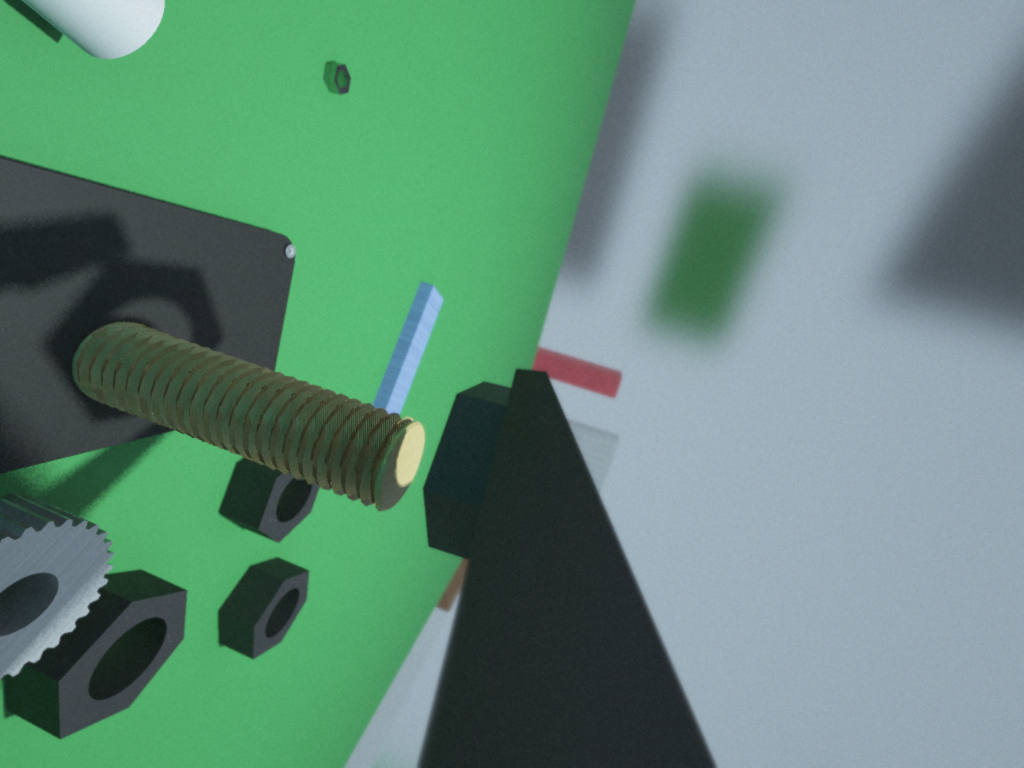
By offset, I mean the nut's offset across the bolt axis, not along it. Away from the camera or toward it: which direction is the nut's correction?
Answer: Toward the camera.
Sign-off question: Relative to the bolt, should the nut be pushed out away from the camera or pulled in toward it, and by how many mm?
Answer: In toward the camera, 4.2 mm
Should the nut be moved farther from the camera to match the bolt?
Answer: No
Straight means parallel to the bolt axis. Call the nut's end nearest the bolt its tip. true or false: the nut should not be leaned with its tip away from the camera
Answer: true
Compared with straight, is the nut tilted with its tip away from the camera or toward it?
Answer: It's tilted with its tip away from the camera.
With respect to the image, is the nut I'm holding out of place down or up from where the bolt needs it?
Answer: up
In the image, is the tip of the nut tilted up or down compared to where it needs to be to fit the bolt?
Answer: down
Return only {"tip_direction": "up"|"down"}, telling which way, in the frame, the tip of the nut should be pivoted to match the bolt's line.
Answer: {"tip_direction": "up"}
